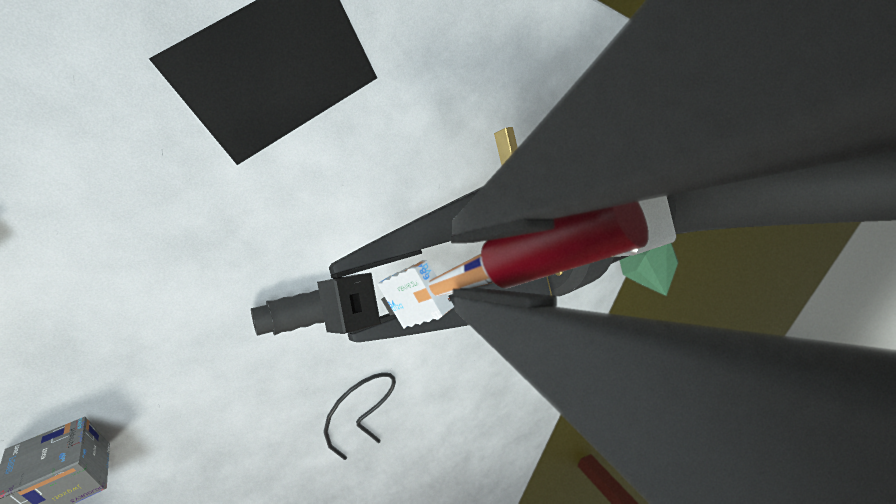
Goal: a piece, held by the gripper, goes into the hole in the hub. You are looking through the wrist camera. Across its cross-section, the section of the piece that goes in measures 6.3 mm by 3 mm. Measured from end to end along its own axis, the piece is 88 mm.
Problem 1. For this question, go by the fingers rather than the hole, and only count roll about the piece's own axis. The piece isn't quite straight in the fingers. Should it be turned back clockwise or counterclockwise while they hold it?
It should be turned back clockwise, 25 degrees.
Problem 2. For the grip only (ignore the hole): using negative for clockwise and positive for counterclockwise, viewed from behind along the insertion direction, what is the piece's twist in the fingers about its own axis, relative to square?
25°
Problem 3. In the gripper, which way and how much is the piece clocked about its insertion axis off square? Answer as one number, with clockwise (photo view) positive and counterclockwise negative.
-25°
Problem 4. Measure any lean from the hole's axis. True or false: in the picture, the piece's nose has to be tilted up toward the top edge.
True
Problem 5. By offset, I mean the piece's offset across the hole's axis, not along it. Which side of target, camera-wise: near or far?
Far.
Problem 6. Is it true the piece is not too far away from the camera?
No
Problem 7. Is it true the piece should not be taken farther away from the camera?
Yes
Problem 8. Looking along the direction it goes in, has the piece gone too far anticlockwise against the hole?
Yes
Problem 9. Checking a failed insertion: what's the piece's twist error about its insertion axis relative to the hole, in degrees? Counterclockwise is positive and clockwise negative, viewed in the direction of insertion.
18°
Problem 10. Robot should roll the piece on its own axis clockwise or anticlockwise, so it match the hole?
clockwise
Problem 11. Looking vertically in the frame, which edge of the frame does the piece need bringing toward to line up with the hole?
The top edge
